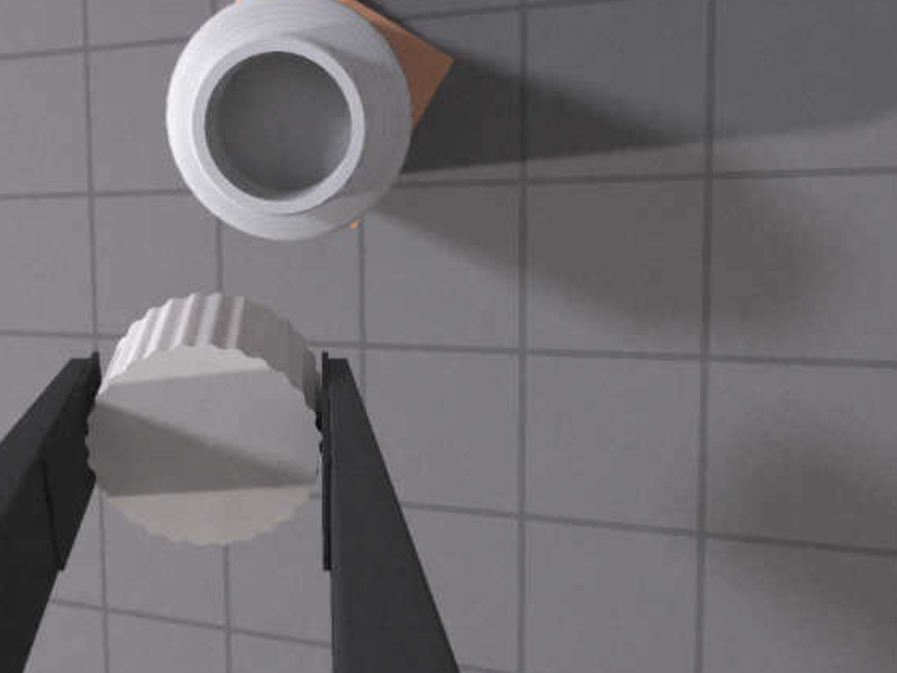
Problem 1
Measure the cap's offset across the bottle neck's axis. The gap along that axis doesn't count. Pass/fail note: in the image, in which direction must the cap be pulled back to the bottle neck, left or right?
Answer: Right
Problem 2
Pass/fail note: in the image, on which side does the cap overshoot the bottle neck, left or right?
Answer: Left
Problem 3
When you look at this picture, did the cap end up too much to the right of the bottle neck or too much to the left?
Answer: left
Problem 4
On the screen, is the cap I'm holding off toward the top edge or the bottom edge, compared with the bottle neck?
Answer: bottom
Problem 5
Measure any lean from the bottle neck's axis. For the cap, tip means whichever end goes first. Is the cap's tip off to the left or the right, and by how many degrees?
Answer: The left, 4°
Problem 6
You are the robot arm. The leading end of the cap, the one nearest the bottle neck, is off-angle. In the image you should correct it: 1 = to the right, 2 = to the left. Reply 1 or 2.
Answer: 1
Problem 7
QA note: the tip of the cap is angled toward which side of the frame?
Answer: Left
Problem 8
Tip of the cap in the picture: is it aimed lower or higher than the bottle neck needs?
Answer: higher
